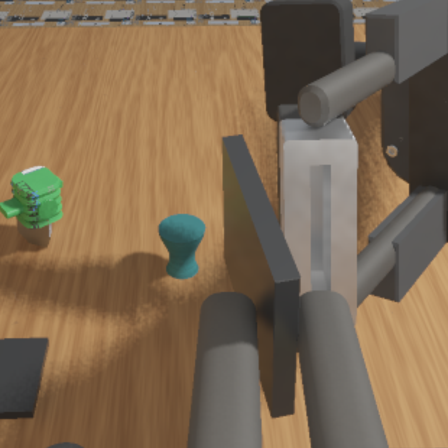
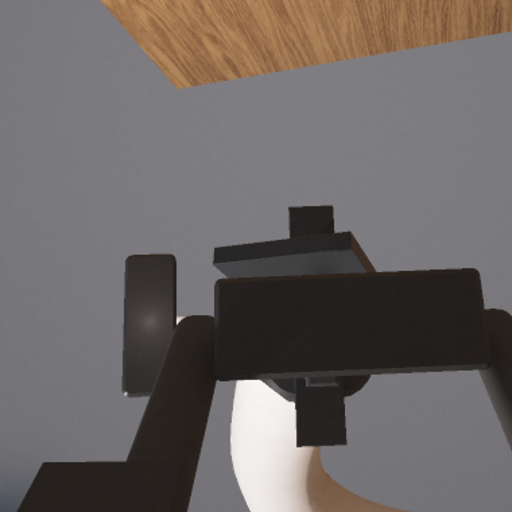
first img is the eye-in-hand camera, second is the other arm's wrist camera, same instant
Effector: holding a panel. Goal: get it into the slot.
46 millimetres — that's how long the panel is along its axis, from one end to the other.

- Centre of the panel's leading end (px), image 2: [280, 248]
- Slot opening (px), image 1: [320, 235]
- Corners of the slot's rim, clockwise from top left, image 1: [310, 165], [330, 164], [331, 304], [311, 304]
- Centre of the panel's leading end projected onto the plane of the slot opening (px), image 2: [279, 242]
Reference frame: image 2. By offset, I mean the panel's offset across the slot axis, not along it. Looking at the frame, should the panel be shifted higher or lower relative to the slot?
Lower
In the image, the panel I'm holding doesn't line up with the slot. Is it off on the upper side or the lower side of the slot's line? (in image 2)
upper
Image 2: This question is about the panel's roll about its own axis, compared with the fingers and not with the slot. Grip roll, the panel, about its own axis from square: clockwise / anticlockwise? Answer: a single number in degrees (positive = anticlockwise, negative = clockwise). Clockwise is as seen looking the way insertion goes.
-1
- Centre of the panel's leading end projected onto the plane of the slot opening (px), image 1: [232, 187]
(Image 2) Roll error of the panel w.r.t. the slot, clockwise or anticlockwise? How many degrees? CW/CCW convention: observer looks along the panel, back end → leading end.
Anticlockwise, 1 deg
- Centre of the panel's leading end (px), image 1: [232, 199]
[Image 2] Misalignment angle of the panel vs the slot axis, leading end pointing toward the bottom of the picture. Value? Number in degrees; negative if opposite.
-12
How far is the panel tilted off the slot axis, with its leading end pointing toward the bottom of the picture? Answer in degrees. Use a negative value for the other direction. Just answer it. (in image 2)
-12
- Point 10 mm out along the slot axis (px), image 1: [325, 253]
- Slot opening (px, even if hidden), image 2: [339, 333]
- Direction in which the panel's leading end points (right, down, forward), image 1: [-0.20, -0.47, 0.86]
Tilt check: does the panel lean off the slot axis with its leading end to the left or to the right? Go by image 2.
Left
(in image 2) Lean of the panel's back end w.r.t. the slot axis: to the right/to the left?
Right
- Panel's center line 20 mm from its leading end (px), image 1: [252, 256]
